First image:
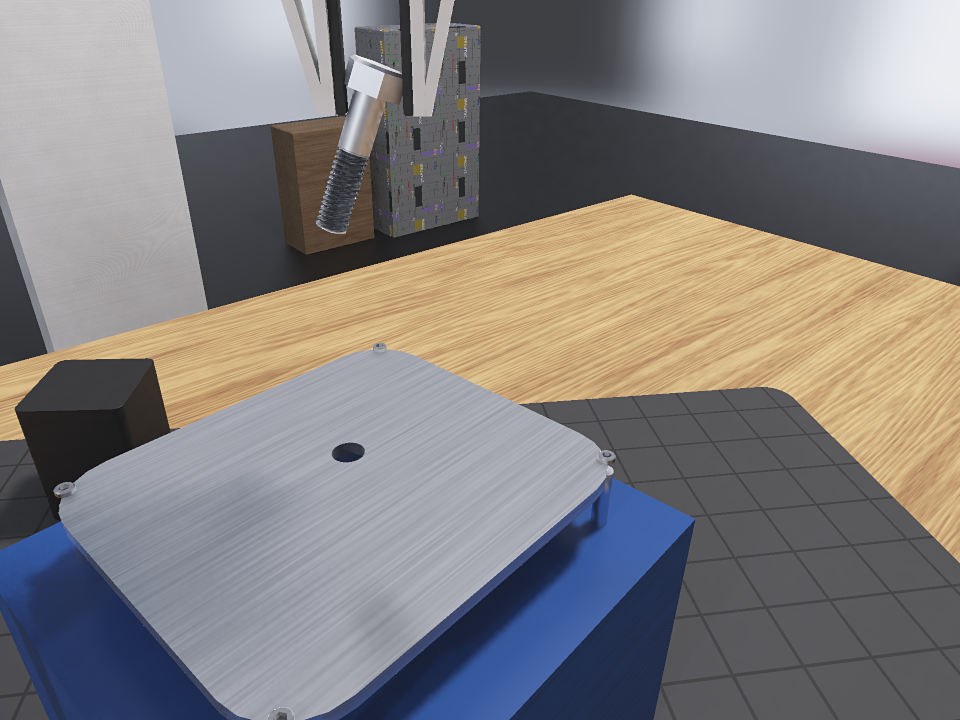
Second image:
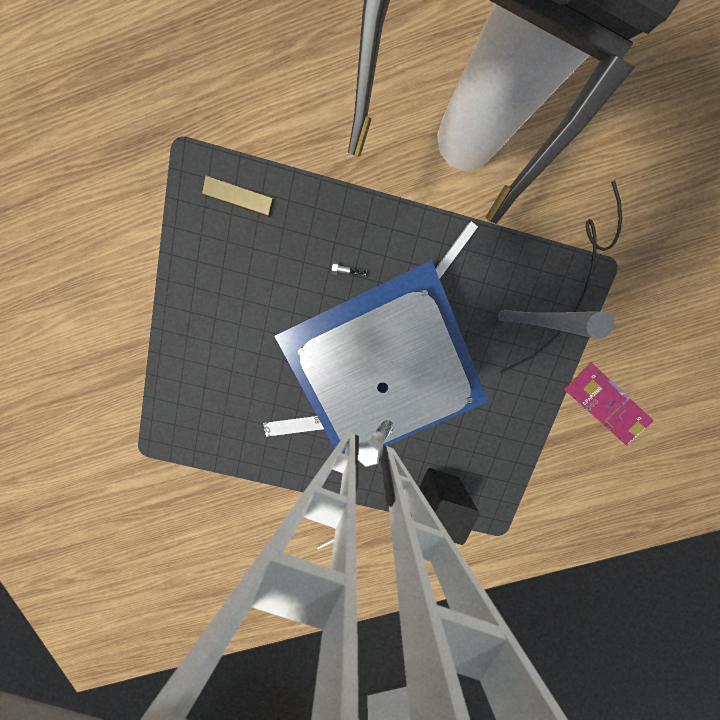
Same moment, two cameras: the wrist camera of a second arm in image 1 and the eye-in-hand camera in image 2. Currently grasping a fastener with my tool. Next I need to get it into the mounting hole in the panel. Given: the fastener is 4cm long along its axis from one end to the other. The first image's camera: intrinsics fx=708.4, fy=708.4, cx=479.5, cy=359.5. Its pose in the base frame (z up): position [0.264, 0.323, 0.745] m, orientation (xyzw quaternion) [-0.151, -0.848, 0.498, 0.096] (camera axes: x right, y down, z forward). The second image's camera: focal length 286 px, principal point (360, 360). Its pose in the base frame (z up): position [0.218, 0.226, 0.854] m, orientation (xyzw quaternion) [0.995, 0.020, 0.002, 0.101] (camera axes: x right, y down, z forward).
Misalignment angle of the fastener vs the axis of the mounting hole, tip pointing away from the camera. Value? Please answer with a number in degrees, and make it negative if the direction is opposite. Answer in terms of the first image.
-1

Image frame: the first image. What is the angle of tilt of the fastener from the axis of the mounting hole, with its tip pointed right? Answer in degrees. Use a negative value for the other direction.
-21

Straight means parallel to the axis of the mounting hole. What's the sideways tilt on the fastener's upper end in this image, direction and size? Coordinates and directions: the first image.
Right, 21°

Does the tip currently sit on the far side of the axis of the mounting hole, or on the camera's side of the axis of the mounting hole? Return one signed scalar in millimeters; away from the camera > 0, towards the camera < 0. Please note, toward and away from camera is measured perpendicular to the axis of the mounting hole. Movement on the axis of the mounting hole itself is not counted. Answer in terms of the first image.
5

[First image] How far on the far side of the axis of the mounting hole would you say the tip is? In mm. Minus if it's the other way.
5
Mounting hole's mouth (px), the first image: (348, 452)
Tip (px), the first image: (330, 228)
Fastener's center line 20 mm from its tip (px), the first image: (354, 150)
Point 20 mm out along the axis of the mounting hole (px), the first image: (342, 393)
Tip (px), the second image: (387, 425)
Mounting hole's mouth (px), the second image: (382, 387)
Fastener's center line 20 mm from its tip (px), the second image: (378, 438)
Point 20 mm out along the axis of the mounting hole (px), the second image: (384, 395)
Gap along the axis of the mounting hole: 65 mm
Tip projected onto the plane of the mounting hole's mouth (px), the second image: (380, 392)
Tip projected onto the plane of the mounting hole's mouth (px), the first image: (350, 442)
